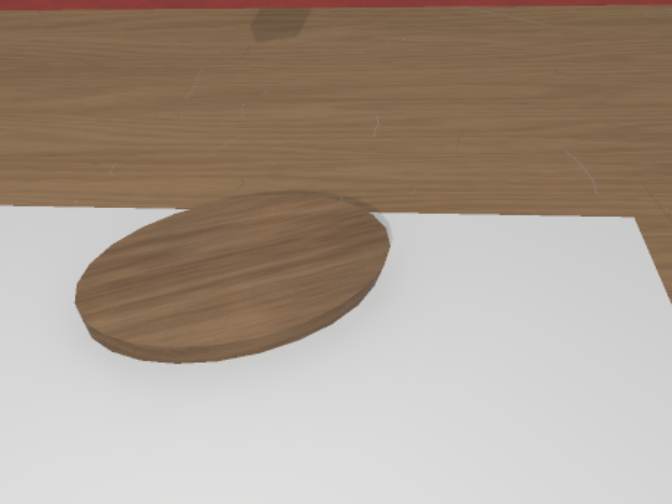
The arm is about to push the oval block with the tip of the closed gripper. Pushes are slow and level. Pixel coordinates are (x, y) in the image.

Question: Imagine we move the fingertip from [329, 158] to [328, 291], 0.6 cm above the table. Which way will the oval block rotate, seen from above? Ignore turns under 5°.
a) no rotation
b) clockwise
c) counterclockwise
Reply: b
